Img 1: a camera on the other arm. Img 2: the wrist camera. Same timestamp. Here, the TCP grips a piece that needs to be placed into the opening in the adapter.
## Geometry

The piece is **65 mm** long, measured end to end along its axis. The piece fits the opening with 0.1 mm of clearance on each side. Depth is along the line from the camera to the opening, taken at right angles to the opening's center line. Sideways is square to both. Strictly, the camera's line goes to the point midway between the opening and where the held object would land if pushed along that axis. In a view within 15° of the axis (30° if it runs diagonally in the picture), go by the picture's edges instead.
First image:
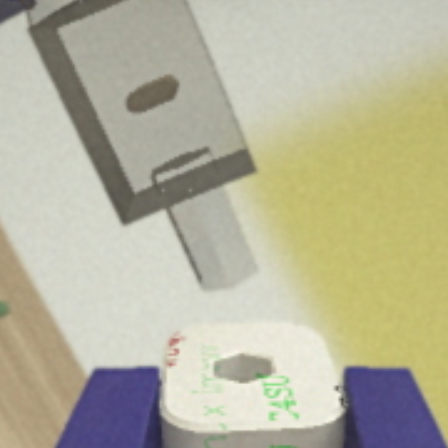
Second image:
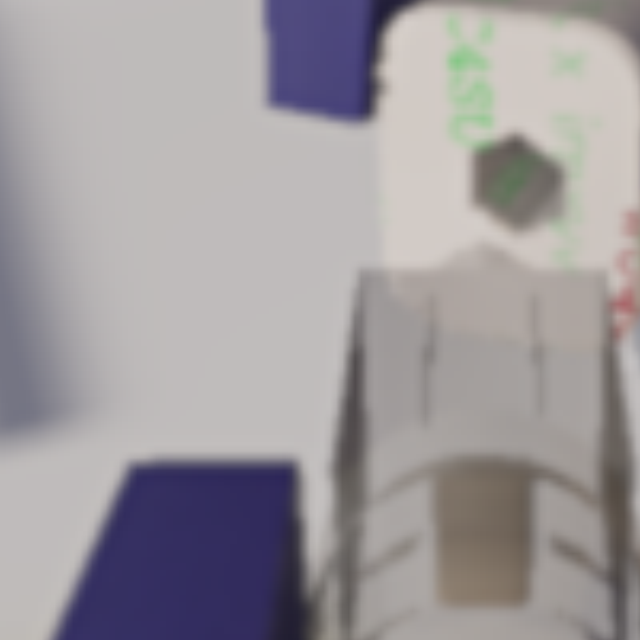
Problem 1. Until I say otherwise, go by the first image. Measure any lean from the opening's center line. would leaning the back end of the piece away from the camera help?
yes
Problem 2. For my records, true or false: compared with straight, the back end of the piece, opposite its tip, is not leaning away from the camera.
True
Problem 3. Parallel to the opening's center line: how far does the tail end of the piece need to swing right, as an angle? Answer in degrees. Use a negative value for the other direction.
20.4
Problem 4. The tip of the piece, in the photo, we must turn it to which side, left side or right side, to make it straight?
left
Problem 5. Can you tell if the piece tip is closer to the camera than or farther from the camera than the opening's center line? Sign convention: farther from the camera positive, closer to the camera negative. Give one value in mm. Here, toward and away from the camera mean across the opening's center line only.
3.7
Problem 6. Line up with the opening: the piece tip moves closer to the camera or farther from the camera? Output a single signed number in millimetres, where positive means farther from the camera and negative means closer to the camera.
-3.7
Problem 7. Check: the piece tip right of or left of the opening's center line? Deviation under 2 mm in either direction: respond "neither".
neither
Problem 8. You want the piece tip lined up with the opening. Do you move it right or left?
Right
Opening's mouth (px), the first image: [242, 365]
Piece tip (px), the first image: [230, 276]
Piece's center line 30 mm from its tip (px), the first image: [134, 60]
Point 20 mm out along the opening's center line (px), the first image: [240, 216]
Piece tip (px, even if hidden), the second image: [483, 290]
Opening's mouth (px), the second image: [517, 186]
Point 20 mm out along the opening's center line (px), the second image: [421, 295]
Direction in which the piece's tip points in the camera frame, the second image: [0.01, -0.62, 0.78]
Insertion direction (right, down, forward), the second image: [0.36, -0.61, 0.71]
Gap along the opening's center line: 11.1 mm
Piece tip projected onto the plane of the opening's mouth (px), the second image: [531, 230]
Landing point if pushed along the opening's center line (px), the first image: [232, 353]
